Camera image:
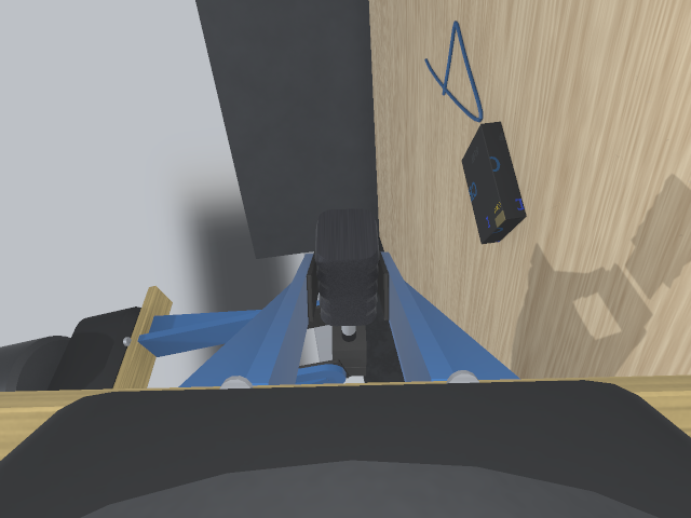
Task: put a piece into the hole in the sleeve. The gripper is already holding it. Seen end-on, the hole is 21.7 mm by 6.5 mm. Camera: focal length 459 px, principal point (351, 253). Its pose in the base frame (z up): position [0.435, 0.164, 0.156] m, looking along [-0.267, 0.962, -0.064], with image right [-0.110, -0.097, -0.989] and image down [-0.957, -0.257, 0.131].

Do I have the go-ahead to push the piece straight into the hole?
Yes. It's lined up and straight, so guide it straight in.
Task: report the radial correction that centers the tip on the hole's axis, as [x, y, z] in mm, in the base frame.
[0.0, 0.1, 0.0]
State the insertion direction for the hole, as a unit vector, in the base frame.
[-0.85, 0.53, 0.03]
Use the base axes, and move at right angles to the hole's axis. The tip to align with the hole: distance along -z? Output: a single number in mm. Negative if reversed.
0.0
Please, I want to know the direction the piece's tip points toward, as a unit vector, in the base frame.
[-0.85, 0.53, 0.03]
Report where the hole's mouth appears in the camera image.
(348, 321)
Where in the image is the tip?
(348, 316)
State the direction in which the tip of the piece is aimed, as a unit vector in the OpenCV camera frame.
[0.01, 0.68, 0.73]
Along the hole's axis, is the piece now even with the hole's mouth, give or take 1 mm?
No
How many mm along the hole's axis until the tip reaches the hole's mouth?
4.1 mm
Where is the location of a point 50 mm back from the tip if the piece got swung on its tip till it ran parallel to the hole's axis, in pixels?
(346, 238)
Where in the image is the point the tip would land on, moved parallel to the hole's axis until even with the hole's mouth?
(348, 321)
